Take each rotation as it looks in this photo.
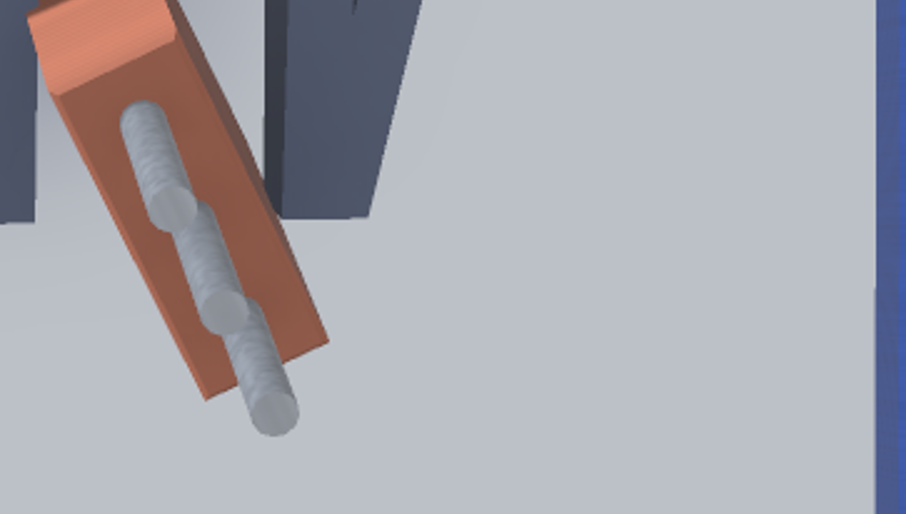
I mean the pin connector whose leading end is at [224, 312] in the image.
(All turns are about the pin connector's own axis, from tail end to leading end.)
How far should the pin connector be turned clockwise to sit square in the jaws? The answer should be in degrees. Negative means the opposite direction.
27
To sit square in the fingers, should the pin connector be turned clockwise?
yes
